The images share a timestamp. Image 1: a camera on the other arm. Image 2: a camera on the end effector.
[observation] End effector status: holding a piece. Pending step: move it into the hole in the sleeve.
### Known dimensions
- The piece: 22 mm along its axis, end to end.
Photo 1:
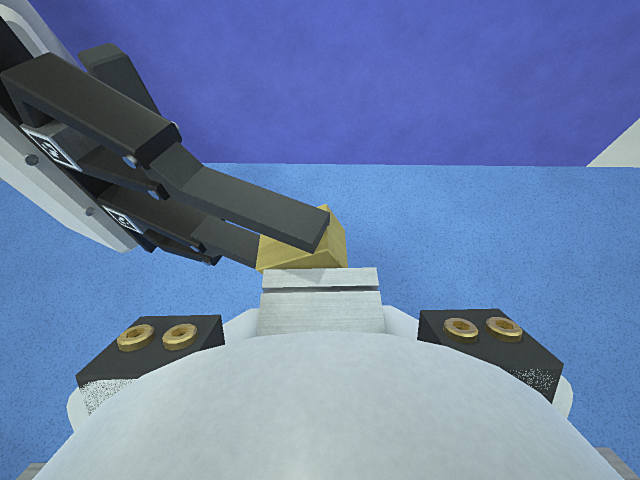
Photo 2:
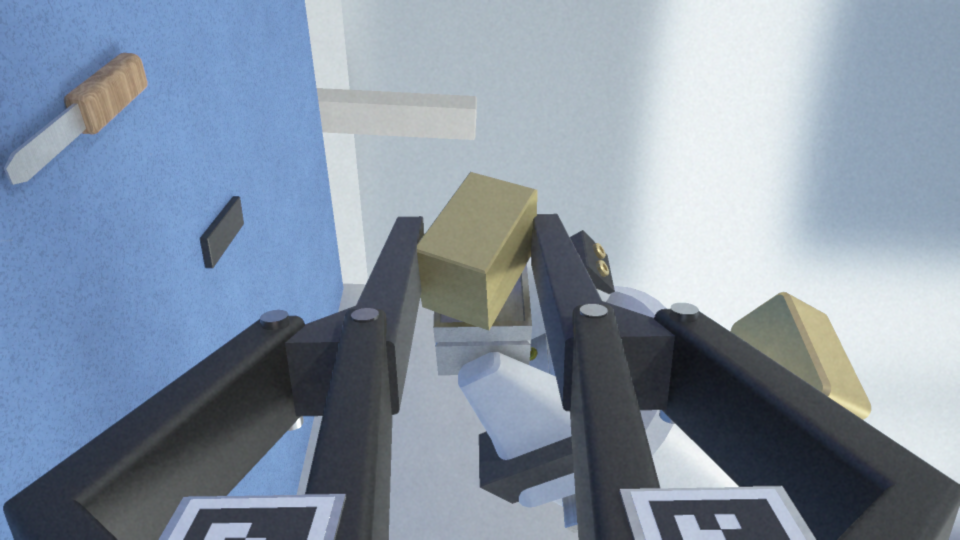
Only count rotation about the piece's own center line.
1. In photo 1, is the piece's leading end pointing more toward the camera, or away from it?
toward
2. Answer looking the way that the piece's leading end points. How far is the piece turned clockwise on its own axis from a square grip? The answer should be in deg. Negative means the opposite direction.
26
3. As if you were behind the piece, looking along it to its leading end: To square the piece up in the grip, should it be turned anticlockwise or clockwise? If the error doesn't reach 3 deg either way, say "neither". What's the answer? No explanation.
anticlockwise
